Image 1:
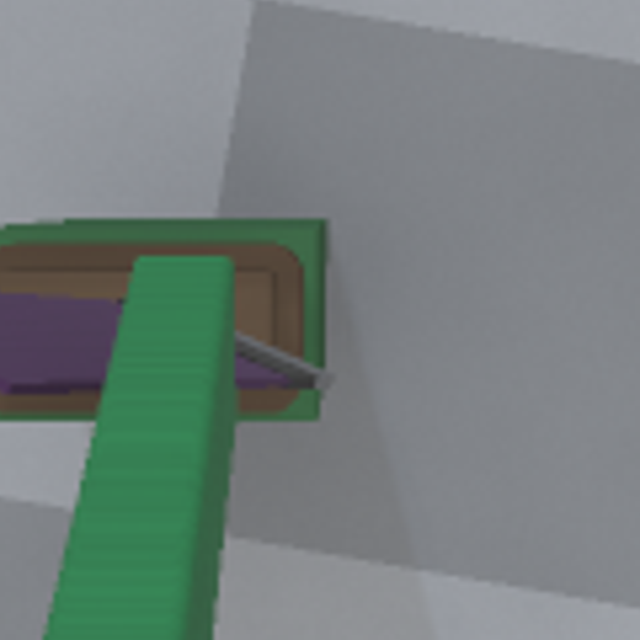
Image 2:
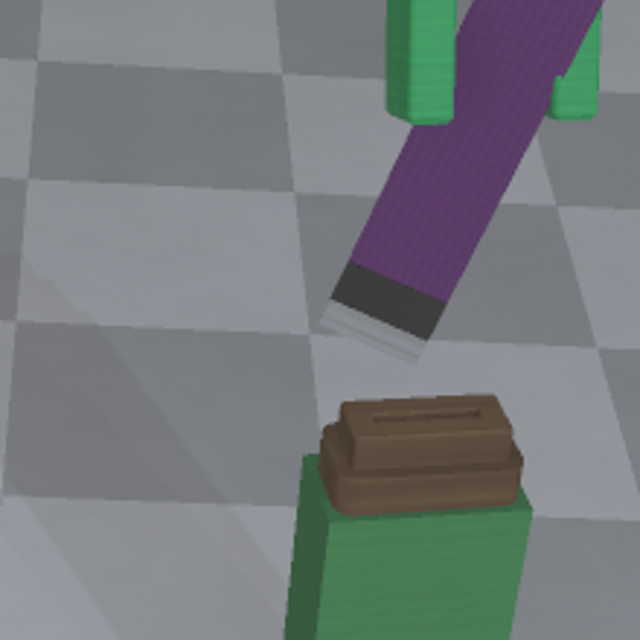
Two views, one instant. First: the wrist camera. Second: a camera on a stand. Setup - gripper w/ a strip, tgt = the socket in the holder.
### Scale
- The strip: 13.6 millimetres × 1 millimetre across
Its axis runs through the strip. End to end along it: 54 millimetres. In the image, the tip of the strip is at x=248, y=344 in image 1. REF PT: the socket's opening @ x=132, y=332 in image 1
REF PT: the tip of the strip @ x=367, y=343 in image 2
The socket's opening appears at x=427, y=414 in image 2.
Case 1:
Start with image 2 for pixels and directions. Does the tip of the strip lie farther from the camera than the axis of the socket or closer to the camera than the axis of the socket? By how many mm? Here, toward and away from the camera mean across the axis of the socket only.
Closer, 2.9 mm
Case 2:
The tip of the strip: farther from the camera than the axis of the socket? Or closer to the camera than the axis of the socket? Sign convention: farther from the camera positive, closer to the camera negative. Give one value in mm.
-2.9
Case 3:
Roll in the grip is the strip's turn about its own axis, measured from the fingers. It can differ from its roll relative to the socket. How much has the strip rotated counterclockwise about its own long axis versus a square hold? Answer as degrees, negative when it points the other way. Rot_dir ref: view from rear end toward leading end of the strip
-23
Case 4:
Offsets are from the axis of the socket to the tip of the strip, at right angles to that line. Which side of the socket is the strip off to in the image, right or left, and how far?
Left, 8.9 mm
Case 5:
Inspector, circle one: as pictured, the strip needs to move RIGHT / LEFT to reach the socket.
Right
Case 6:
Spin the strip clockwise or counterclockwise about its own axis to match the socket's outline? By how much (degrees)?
Counterclockwise, 22°
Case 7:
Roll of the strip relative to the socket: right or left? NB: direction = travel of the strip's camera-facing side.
Left
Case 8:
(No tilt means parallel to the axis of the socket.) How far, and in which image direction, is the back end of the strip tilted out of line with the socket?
17° to the right
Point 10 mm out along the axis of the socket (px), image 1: x=119, y=341
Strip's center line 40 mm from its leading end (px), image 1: x=12, y=337
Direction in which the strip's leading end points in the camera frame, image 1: [0.28, 0.18, 0.94]
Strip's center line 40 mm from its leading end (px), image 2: x=499, y=78
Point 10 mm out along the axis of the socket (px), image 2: x=436, y=351
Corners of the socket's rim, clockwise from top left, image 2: x=373, y=414, x=476, y=408, x=480, y=415, x=376, y=421
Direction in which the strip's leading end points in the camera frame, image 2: [-0.37, 0.74, 0.57]
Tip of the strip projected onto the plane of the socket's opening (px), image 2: x=357, y=418
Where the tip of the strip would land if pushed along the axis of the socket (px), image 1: x=255, y=334
